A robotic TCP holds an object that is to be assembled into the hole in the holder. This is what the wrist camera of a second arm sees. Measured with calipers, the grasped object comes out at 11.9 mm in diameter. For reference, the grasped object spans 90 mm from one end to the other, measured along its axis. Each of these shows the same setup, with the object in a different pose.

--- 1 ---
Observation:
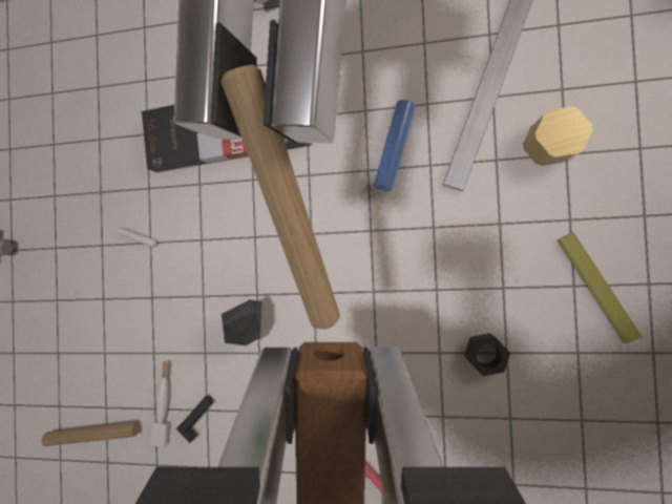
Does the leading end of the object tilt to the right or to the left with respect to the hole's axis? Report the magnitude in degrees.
right, 16 deg
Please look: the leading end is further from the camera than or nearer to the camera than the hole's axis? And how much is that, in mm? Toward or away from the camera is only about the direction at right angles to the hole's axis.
further, 2.0 mm
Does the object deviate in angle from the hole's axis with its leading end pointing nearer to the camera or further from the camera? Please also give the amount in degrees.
further, 13 deg
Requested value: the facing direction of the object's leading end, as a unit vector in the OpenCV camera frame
[0.27, 0.88, 0.40]

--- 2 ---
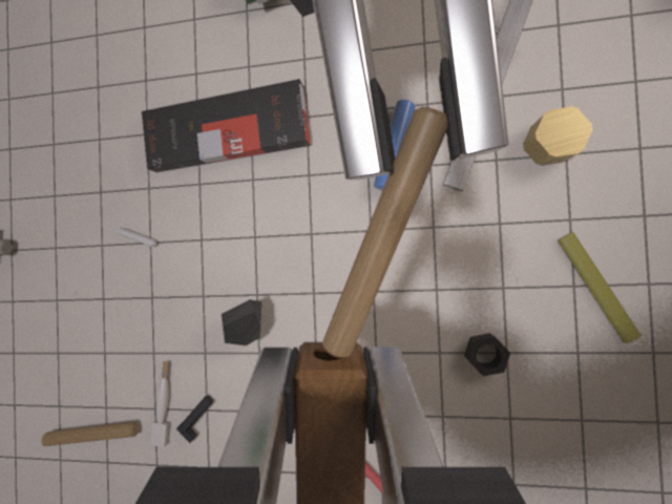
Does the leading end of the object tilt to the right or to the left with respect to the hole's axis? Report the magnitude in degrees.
left, 20 deg
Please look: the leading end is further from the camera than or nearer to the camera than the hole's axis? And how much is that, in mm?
nearer, 2.1 mm
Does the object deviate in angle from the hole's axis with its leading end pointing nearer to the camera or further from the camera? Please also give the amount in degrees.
further, 5 deg
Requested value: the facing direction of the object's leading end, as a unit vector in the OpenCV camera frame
[-0.34, 0.90, 0.26]

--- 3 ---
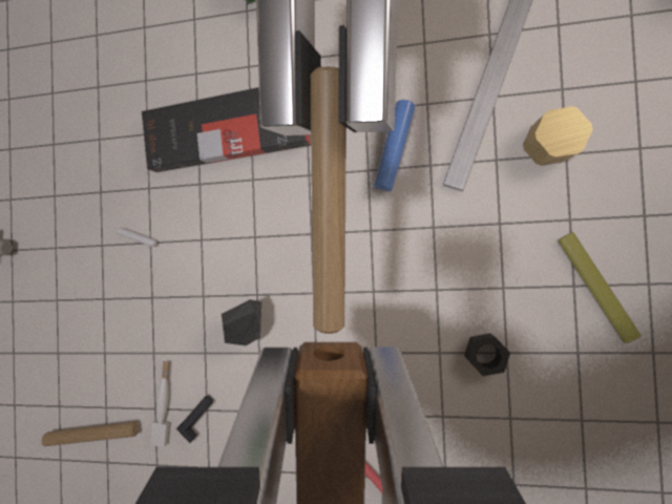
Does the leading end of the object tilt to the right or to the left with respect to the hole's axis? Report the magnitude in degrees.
0 deg
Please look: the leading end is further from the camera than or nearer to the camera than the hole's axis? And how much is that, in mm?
nearer, 1.8 mm
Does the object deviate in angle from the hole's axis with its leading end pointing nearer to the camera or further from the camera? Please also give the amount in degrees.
0 deg
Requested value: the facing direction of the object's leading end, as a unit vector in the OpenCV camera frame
[0.00, 0.98, 0.19]

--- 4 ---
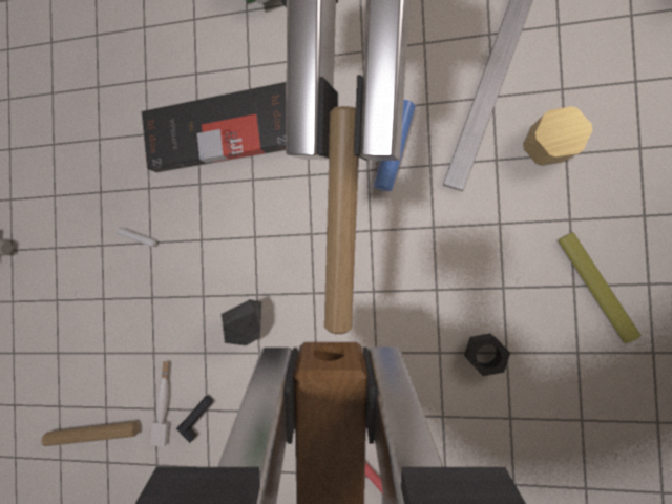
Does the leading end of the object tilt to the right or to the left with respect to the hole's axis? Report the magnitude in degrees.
left, 2 deg
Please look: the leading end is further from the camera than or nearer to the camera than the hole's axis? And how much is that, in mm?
further, 15.7 mm
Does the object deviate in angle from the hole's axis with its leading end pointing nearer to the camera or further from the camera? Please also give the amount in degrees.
nearer, 1 deg
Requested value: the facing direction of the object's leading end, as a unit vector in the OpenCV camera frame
[-0.03, 0.98, 0.18]

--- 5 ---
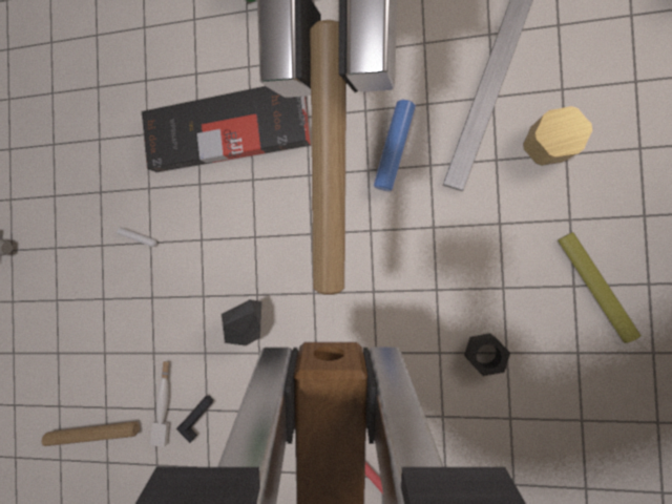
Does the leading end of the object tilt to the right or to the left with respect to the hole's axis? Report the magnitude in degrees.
0 deg
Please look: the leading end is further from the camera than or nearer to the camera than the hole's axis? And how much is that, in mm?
0.0 mm
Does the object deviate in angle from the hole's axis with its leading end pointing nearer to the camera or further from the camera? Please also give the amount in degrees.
0 deg
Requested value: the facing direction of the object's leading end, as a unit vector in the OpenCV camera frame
[0.00, 0.98, 0.19]

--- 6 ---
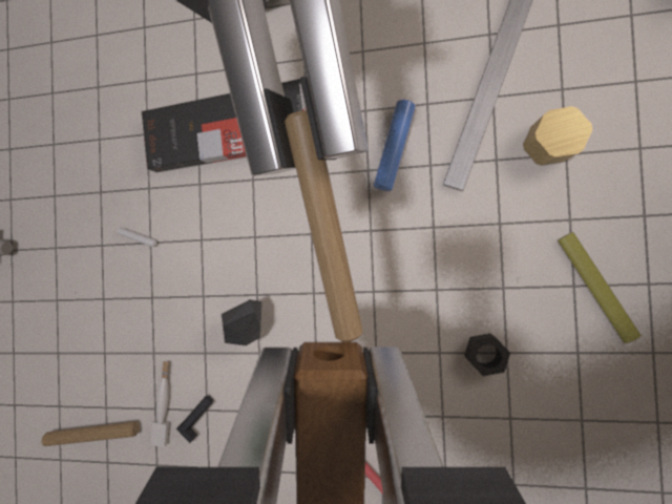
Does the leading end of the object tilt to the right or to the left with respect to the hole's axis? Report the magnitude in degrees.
right, 12 deg
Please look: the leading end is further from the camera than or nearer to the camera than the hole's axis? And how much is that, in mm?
further, 11.2 mm
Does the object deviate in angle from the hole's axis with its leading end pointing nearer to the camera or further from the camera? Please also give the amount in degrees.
0 deg
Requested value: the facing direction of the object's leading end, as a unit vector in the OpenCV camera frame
[0.22, 0.96, 0.19]

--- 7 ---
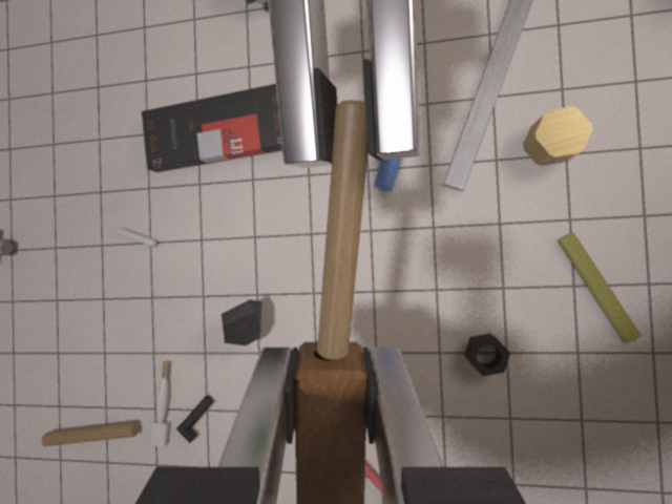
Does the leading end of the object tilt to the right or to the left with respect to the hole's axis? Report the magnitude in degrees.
left, 5 deg
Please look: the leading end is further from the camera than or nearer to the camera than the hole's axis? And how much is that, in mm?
nearer, 1.8 mm
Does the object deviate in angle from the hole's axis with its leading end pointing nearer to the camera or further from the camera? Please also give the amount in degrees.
further, 2 deg
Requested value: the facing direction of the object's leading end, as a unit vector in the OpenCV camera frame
[-0.08, 0.97, 0.22]

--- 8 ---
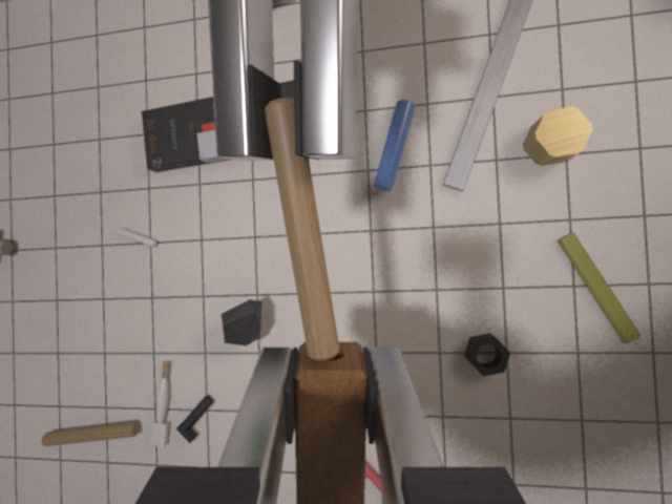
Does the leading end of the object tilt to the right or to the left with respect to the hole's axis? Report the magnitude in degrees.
right, 9 deg
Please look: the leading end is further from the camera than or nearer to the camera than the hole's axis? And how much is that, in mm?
nearer, 5.9 mm
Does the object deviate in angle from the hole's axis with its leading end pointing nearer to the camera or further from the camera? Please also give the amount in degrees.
nearer, 3 deg
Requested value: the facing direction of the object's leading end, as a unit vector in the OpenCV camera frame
[0.16, 0.98, 0.14]
